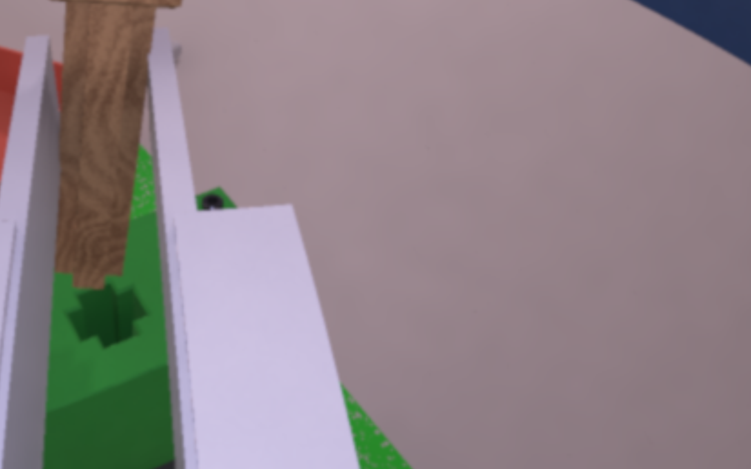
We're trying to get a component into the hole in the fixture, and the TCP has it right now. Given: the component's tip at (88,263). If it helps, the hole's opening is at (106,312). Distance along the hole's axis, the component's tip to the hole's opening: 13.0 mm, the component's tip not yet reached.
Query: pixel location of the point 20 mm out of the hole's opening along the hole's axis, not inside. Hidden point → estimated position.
(99,254)
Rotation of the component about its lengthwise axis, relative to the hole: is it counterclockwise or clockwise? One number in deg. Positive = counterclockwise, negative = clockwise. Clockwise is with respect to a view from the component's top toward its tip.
-23.1
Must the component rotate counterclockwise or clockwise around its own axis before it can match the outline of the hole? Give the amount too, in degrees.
23.1° counterclockwise
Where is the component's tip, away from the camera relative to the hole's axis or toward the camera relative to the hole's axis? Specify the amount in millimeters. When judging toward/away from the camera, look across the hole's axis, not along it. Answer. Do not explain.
3.9 mm away
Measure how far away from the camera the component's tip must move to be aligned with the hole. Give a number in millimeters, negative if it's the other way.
-3.9
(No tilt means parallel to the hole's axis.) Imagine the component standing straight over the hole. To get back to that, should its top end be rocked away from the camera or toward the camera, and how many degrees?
Toward the camera, 2.9 degrees.
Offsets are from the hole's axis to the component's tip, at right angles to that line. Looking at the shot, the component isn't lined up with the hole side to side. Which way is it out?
Left
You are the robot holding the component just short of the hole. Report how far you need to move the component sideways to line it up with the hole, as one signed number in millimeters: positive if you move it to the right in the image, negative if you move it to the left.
+2.5 mm
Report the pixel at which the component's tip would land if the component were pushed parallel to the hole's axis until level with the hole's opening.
(93,300)
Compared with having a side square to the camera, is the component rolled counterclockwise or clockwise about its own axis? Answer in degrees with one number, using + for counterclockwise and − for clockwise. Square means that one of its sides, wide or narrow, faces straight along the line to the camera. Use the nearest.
2.6
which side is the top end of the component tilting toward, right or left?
right
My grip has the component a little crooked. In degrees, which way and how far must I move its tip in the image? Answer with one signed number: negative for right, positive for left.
-8.6°
